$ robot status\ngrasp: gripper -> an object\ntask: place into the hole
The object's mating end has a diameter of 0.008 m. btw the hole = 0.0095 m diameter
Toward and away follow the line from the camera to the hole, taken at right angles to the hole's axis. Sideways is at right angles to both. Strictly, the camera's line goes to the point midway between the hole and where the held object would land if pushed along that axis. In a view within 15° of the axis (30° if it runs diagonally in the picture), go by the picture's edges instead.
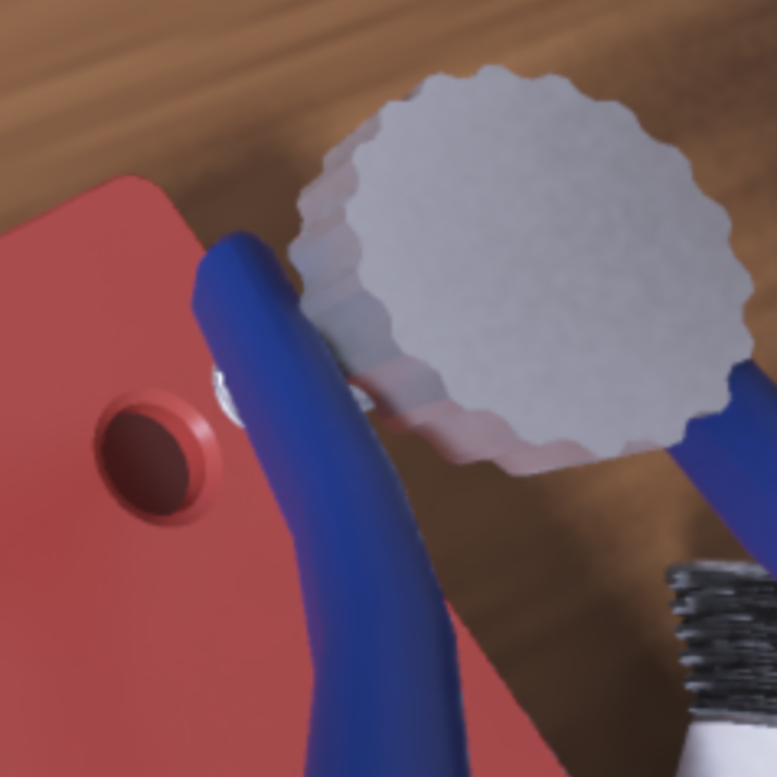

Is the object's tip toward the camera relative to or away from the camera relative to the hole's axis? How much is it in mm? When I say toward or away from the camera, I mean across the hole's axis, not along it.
away, 2 mm

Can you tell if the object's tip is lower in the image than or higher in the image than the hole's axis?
higher

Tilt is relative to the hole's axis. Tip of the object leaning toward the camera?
No

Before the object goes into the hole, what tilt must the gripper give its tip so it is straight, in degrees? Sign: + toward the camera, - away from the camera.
+6°

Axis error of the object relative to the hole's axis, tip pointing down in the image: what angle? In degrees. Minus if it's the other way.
-1

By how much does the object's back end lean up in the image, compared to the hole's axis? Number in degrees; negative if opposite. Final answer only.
-1

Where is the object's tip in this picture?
(263, 385)

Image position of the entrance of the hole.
(158, 456)

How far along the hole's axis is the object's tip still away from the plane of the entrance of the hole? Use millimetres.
21 mm

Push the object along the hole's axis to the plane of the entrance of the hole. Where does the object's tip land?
(167, 437)
